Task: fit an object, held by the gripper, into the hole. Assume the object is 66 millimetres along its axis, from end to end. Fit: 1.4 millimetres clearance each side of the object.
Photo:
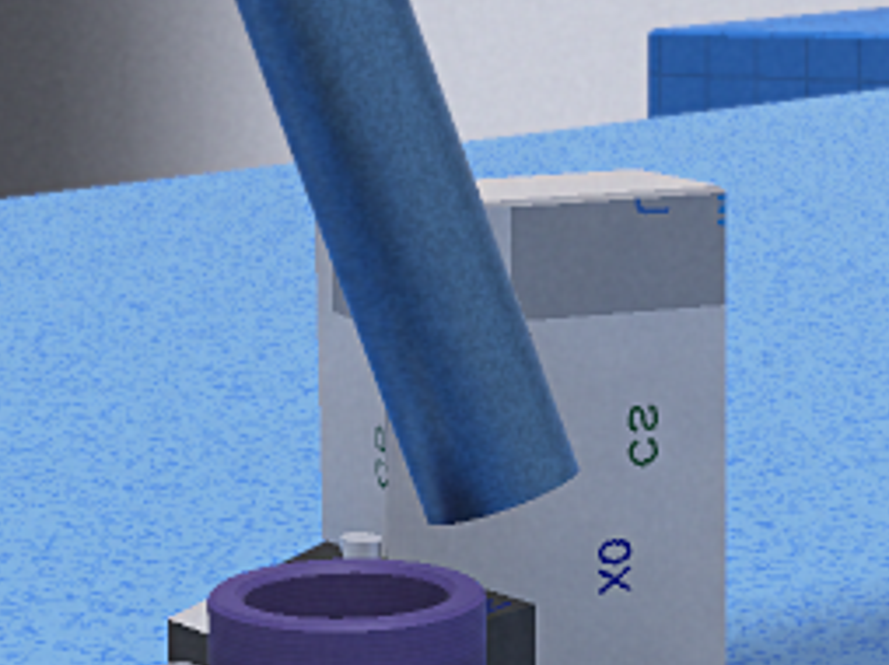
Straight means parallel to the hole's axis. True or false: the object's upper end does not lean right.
true
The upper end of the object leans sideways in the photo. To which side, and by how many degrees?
Left, 19°
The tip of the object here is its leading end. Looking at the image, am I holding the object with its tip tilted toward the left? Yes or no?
No
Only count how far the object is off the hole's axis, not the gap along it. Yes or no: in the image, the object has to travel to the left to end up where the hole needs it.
Yes
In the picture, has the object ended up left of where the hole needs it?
No
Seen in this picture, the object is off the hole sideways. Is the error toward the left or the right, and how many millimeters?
Toward the right, 11.8 mm
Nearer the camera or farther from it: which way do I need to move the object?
Nearer the camera.
